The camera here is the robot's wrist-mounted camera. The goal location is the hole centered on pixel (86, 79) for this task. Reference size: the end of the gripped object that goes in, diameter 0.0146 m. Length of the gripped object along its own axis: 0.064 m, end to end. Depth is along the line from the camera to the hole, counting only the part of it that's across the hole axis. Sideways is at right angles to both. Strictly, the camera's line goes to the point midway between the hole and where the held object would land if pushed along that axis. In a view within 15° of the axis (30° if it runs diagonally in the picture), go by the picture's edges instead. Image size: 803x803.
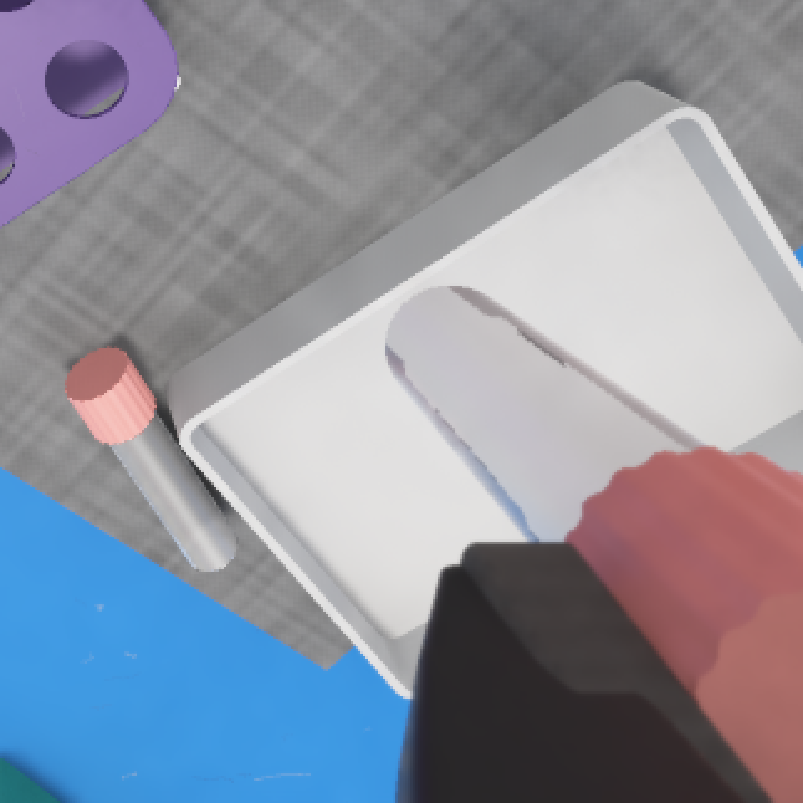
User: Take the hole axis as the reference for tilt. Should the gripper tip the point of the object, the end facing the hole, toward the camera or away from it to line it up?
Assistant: Toward the camera

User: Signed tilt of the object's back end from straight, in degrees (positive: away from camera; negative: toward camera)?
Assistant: -19°

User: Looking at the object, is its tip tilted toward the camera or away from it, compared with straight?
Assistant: away

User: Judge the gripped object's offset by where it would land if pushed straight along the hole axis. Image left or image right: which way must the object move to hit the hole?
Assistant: Image left

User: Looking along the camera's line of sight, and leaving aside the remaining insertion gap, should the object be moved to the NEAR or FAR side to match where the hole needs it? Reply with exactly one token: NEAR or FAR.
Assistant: NEAR

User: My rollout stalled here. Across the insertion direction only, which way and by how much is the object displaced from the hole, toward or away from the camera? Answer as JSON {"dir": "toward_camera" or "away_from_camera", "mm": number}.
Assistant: {"dir": "away_from_camera", "mm": 18.9}
